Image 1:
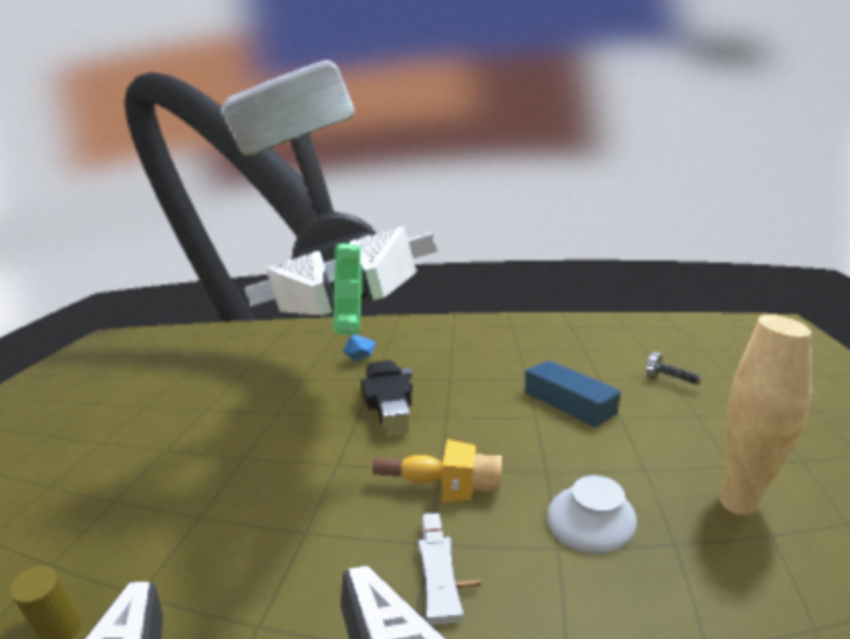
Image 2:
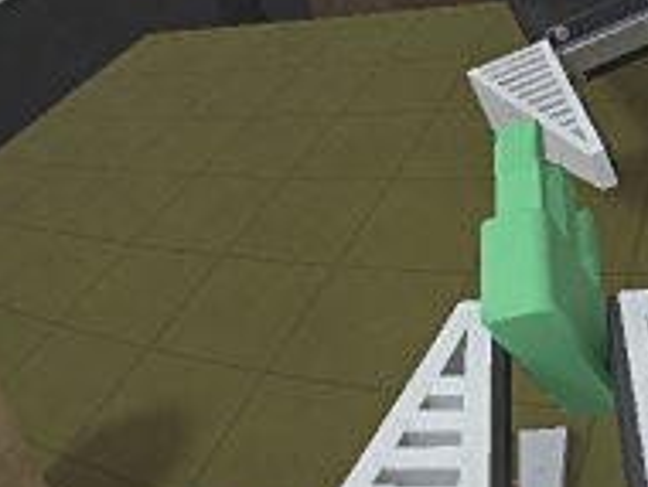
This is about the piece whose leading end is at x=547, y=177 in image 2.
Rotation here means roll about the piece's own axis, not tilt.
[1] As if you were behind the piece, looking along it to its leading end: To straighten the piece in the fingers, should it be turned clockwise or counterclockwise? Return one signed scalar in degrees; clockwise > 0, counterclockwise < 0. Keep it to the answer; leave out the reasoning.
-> 18.0
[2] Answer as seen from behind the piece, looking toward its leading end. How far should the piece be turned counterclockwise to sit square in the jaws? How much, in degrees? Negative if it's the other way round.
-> -18.0
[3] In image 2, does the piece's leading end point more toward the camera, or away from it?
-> away
